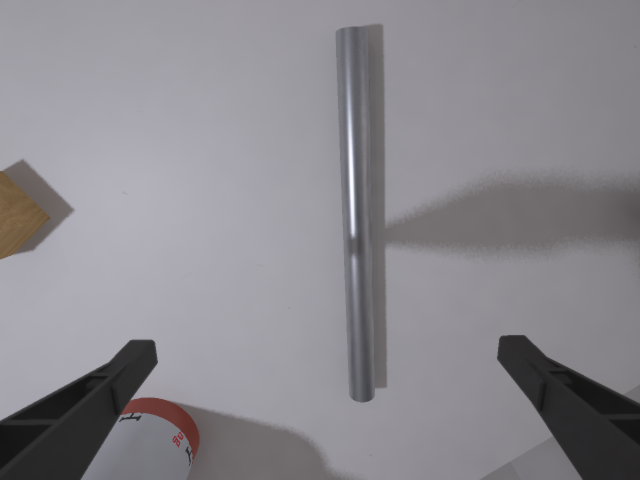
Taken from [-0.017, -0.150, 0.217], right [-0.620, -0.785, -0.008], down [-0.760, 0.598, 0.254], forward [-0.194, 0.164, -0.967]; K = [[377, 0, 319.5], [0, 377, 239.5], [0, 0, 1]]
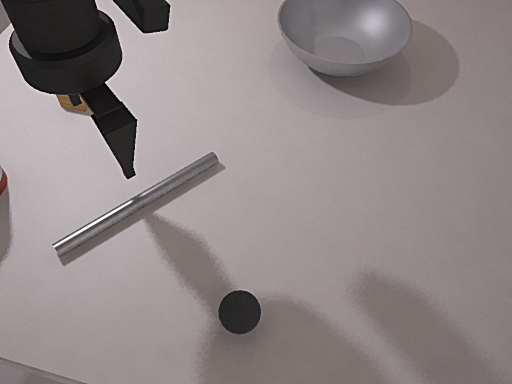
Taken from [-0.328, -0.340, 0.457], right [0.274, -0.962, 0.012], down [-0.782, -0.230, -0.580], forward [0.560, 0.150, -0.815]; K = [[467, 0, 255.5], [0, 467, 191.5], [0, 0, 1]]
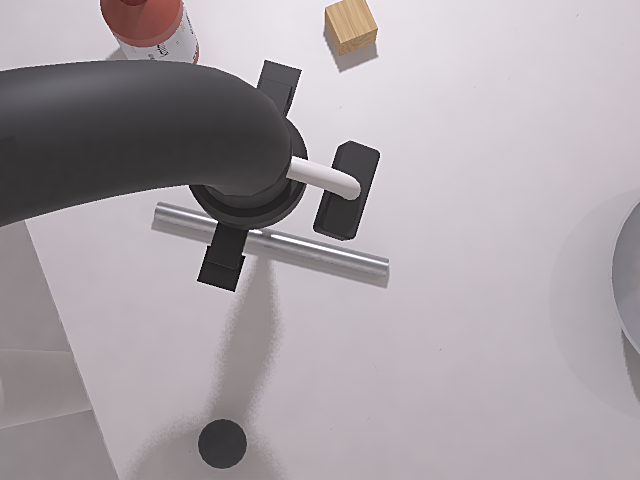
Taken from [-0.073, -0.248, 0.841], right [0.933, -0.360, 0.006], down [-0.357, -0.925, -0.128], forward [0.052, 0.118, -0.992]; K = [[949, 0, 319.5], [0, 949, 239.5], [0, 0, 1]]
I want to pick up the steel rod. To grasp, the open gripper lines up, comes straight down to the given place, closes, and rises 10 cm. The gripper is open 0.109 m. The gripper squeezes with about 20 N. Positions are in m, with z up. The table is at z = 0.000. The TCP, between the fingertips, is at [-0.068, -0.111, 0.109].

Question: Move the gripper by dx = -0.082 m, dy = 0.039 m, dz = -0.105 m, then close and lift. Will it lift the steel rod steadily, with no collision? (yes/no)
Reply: no
